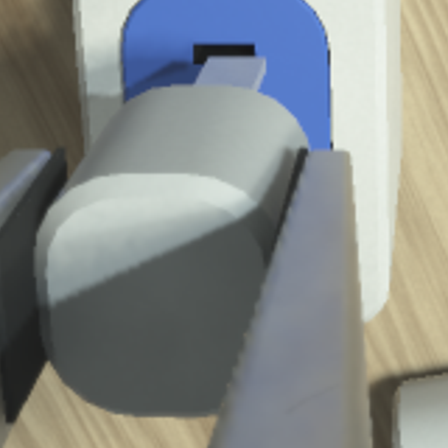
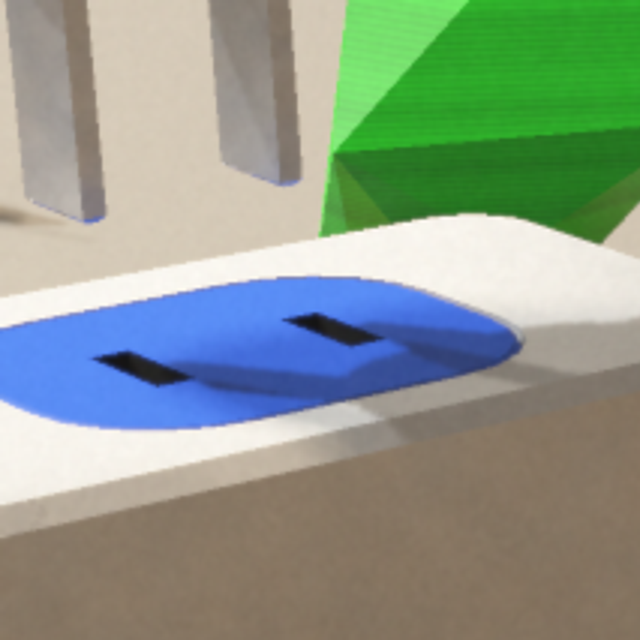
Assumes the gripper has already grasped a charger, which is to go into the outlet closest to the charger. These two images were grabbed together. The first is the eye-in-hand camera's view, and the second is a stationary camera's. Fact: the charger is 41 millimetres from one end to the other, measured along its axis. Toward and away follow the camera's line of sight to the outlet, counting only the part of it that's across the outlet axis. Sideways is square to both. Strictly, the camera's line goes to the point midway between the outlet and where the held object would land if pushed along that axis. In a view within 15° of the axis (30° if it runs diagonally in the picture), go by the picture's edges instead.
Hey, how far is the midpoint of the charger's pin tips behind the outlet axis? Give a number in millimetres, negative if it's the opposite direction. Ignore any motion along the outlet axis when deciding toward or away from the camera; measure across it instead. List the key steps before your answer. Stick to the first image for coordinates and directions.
The first image: tip at [240, 115], outlet at [226, 103]
The second image: tip at [165, 194], outlet at [239, 348]
Let g be the gap along the axis, d the offset away from the first image's camera, and s the offset to the right in the first image
s ≈ 2.0 mm
In the first image it looks 0.6 mm out along the axis: 0.41 g + 0.91 d - 0.01 s = 0.6
In the second image it looks 8.8 mm out along the axis: 0.96 g + 0.04 d + 0.28 s = 8.8
Solving: g = 8.7 mm, d = -3.2 mm
So: -3.2
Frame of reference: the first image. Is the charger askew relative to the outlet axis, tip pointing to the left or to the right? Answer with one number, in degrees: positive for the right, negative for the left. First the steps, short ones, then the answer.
Tip at [240, 115]
30 mm back along its center line: [186, 241]
If it were straight, that would be at [188, 245]
The difference has a component of 2.9 px to the left
At about 11.12 px/mm, that's 2.9 / 11.12 = 0.3 mm
Its tail end leans asin(0.3 / 30) = 1° that way, so its tip points to the right
So: 1
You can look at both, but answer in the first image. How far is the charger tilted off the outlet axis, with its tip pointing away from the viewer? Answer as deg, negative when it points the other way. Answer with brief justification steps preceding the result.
If it were straight, the charger would be seen about 25° from end-on
It's seen about 24° from end-on
Its tail end leans 25 - 24 = 1° toward the viewer, so its tip points away from the viewer
So: 1
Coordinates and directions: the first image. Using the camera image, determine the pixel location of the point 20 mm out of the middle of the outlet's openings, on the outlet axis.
[194, 176]
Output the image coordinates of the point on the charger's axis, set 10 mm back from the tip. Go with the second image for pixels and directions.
[150, 19]
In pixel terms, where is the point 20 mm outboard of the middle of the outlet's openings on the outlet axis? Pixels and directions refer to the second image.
[214, 1]
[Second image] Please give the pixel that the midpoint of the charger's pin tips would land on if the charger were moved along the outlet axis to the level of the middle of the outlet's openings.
[177, 343]
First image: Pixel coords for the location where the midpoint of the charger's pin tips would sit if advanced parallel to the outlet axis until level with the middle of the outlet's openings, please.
[252, 86]
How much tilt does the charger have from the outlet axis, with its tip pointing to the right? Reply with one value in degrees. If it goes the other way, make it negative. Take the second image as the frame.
0
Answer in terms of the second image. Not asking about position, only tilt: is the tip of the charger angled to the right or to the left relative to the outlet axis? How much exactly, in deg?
0 degrees
